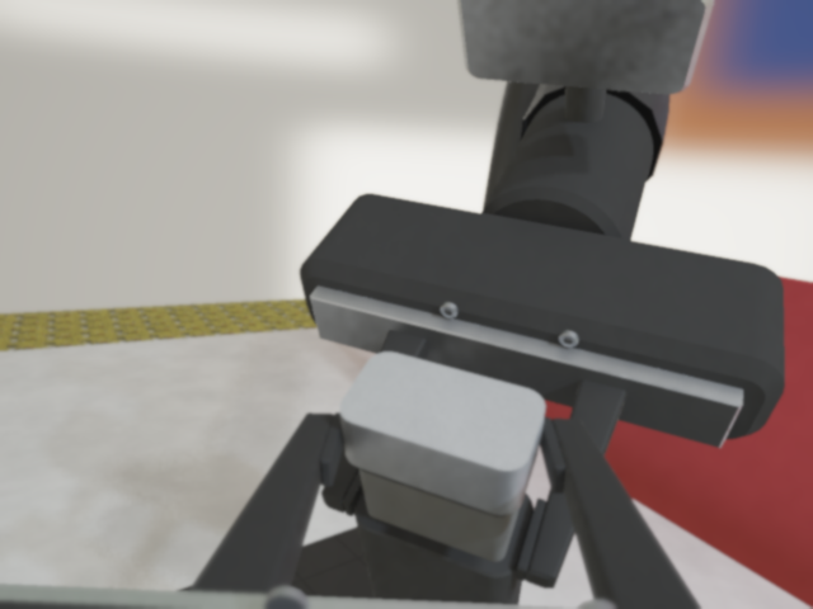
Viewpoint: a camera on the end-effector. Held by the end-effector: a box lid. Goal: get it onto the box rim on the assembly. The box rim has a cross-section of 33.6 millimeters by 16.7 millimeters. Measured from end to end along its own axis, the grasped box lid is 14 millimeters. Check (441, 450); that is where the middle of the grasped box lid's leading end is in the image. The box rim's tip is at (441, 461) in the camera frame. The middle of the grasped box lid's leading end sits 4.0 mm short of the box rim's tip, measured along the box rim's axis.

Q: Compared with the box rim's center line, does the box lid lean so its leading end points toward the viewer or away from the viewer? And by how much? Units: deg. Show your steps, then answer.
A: If it were straight, the box lid would be seen about 34° from end-on
It's seen about 38° from end-on
Its rear end leans 38 - 34 = 4° away from the viewer, so its leading end points toward the viewer
Answer: toward, 4°

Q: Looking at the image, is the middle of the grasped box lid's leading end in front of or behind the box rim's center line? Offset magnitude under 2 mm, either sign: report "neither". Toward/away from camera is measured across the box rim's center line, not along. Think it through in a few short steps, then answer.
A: Leading end at (441, 450), box rim at (441, 461)
Gap along the axis ≈ 4.0 mm
Pushed straight on, it lands at (441, 461)
Its miss has a component of 0.0 px away from the viewer
Scale that way ≈ 4.03 px/mm
Offset = 0.0 / 4.03 = 0.0 mm
Answer: neither

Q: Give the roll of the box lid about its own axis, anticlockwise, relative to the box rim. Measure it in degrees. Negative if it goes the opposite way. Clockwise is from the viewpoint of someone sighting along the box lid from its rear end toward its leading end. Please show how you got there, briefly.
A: Across its leading end, its midline runs from (360, 424) to (530, 478)
Matched to the box rim, that would run from (360, 424) to (530, 478)
So it's rolled about 0°
Answer: 0

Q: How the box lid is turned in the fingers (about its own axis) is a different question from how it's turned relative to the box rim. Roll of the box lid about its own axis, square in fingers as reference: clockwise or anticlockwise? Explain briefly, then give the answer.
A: Across its leading end, its midline runs from (360, 424) to (530, 478)
Square in the fingers, that would run from (351, 448) to (532, 452)
So it's rolled about 20° clockwise
Answer: clockwise
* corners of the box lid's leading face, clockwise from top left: (380, 392), (542, 440), (516, 522), (338, 461)
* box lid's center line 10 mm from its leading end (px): (441, 419)
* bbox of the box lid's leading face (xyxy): [338, 392, 542, 522]
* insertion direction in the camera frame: [0.06, 0.73, 0.68]
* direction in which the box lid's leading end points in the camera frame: [0.03, 0.78, 0.63]
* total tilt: 5°
